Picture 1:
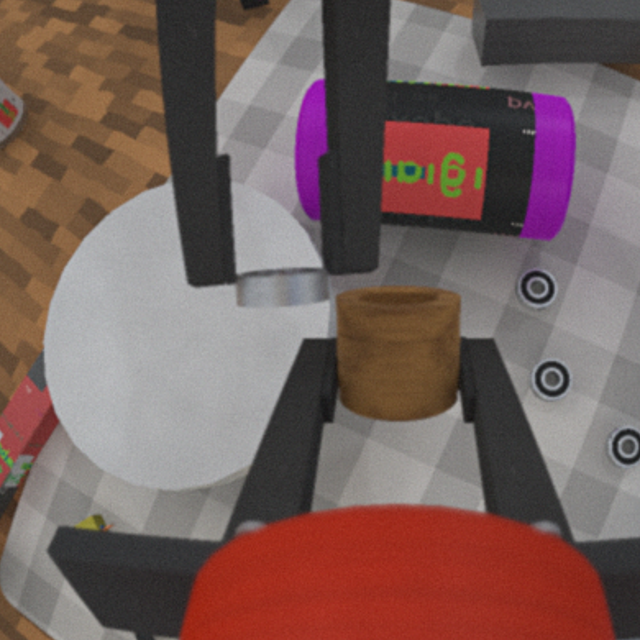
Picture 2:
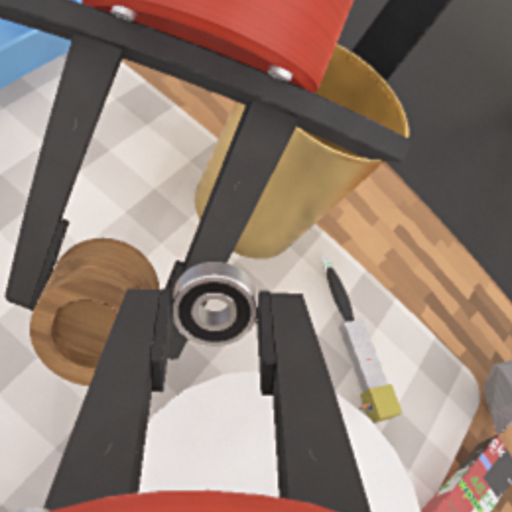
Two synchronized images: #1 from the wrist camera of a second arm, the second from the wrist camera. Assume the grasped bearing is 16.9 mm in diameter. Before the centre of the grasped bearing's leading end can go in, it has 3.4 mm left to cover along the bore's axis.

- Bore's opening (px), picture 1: x=398, y=295
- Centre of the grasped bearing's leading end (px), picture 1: x=282, y=301
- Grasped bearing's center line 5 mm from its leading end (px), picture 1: x=281, y=273
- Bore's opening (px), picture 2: x=89, y=337
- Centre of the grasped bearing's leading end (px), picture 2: x=215, y=297
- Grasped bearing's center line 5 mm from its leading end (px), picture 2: x=214, y=311
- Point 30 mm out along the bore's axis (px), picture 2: x=61, y=423
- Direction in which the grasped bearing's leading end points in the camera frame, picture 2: [0.07, -0.61, 0.79]
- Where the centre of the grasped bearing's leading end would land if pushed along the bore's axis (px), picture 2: x=215, y=290
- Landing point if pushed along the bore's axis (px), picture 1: x=283, y=319
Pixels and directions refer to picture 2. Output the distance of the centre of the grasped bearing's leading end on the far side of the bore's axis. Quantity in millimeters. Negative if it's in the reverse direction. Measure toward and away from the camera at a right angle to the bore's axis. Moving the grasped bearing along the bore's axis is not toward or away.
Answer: -17
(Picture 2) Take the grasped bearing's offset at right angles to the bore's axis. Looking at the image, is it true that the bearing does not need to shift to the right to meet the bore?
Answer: Yes
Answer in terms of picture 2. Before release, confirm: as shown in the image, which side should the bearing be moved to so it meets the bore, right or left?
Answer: Left
